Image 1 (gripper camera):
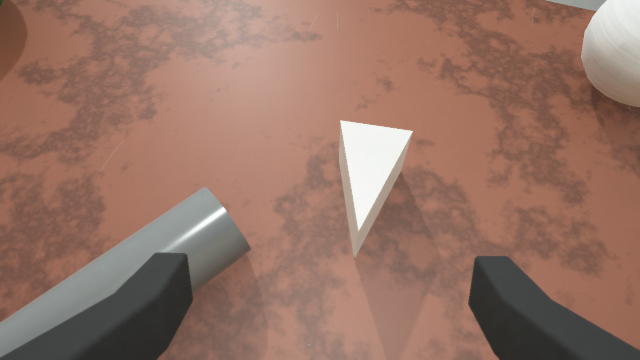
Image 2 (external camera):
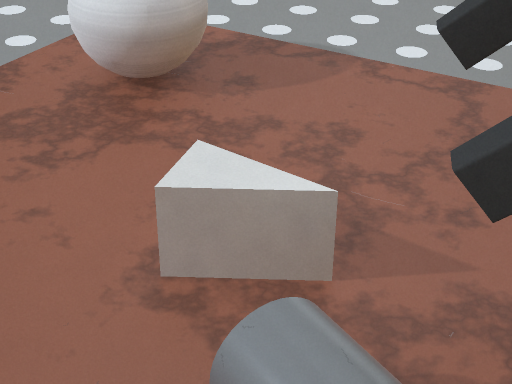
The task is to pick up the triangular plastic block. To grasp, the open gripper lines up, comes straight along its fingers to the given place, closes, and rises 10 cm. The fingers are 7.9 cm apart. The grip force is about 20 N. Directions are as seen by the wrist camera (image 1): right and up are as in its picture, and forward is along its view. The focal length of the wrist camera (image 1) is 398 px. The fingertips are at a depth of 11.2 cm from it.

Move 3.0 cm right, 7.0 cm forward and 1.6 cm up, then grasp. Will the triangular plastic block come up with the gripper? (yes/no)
yes

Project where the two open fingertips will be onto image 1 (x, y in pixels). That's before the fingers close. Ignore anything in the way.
(304, 205) and (477, 207)

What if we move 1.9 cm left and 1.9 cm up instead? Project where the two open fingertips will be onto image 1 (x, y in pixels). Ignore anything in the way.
(123, 211) and (402, 213)

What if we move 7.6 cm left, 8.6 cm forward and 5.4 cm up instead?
(95, 128) and (252, 128)

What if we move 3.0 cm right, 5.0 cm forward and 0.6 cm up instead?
(302, 233) and (497, 235)
